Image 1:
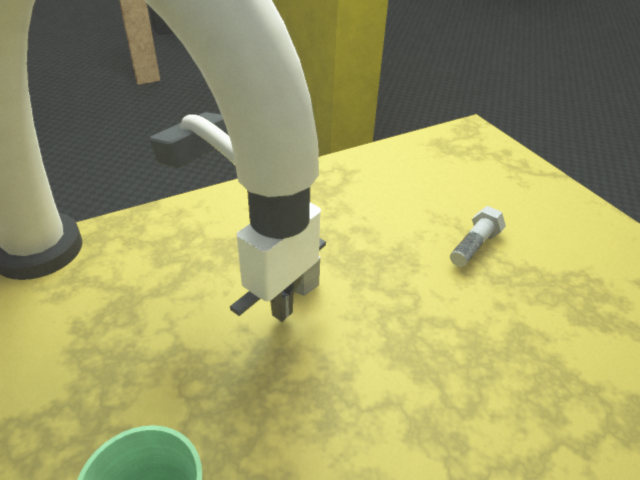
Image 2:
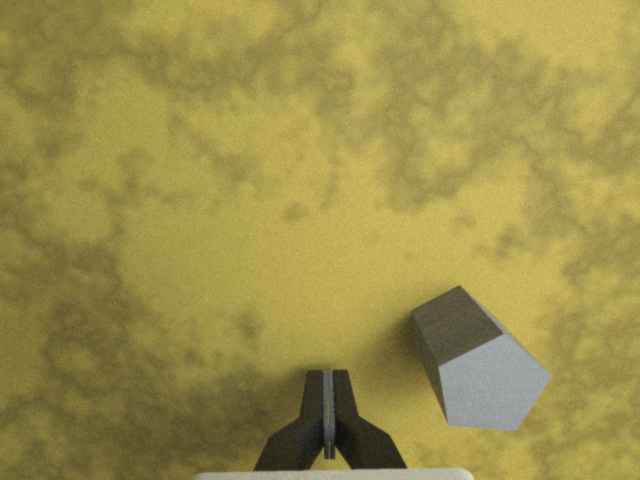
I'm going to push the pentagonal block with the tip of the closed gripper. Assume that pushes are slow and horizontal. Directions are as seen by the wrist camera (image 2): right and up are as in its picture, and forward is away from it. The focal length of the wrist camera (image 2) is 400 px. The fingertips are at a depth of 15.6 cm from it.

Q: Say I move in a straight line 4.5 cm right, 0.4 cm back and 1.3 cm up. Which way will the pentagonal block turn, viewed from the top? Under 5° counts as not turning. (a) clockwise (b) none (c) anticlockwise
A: c

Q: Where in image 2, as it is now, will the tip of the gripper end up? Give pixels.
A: (445, 354)

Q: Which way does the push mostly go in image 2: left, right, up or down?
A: right

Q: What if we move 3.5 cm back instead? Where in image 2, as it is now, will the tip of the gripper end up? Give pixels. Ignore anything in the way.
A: (330, 427)

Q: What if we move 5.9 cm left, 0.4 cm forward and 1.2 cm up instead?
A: (180, 351)

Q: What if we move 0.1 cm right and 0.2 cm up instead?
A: (331, 380)
